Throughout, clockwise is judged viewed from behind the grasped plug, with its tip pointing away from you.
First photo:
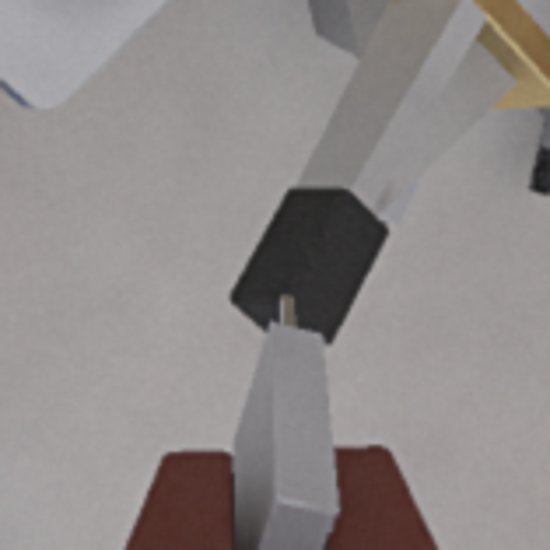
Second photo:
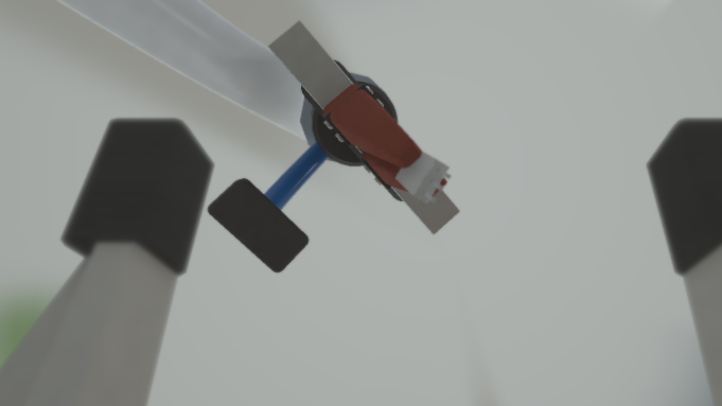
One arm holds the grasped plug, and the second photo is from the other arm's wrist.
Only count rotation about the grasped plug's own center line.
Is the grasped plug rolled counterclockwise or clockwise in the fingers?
clockwise

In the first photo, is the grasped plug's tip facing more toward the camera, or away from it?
away

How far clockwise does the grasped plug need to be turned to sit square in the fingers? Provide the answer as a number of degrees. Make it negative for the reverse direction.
-17
